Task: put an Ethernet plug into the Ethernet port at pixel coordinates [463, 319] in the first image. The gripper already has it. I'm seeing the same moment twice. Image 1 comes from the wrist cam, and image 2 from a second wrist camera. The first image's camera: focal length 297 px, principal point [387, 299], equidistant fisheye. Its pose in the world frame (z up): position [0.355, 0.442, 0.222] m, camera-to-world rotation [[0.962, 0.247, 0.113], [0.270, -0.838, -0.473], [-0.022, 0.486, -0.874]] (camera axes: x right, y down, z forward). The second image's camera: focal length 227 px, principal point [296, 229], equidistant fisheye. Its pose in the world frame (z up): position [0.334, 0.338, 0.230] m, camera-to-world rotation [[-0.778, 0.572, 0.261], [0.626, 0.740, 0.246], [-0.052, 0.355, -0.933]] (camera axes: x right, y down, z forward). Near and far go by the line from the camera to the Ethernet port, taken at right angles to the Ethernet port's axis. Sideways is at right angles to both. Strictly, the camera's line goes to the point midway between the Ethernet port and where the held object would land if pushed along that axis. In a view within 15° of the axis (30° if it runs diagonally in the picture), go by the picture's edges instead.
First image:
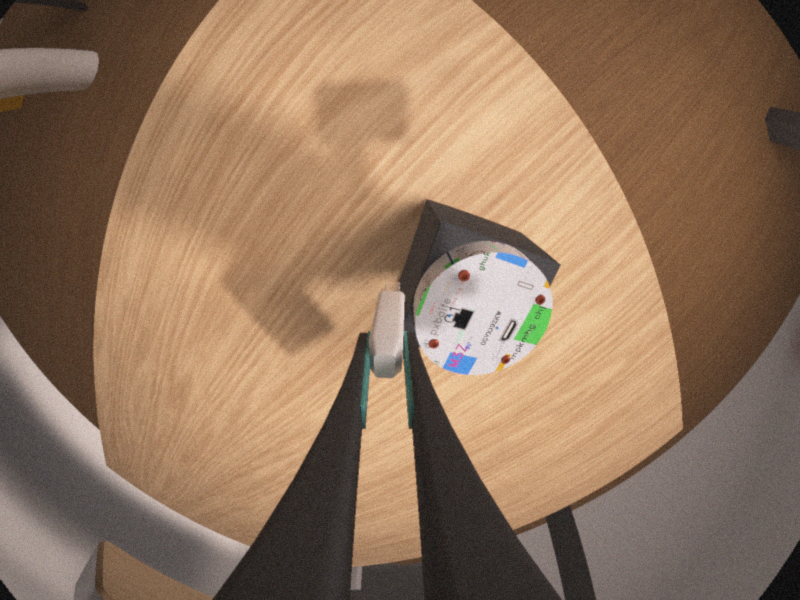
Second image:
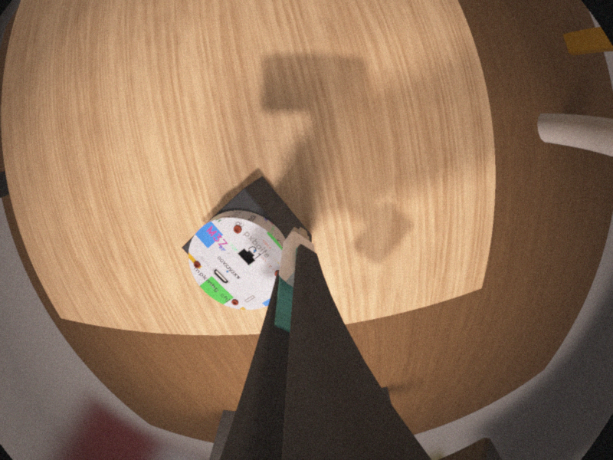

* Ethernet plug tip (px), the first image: [392, 292]
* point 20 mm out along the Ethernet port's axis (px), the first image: [471, 341]
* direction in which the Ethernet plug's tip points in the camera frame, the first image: [0.06, -0.46, 0.89]
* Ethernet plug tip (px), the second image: [298, 235]
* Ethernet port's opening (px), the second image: [246, 256]
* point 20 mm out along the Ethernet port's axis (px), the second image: [239, 271]
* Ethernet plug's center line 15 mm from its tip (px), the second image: [298, 244]
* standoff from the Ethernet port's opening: 0.64 cm
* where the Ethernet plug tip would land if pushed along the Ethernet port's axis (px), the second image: [299, 231]
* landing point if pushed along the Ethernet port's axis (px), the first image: [392, 286]
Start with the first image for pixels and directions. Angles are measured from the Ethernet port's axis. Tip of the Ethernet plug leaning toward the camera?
No
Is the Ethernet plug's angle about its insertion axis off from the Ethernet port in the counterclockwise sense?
Yes.
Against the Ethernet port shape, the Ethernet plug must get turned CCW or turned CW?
CW
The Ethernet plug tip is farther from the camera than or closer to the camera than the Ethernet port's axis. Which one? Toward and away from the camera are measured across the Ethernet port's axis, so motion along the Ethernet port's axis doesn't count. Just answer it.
closer
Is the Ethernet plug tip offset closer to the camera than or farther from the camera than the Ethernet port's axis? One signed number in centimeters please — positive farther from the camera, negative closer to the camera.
-2.81
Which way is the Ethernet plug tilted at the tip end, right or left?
Right
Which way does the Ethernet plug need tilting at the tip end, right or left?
Left
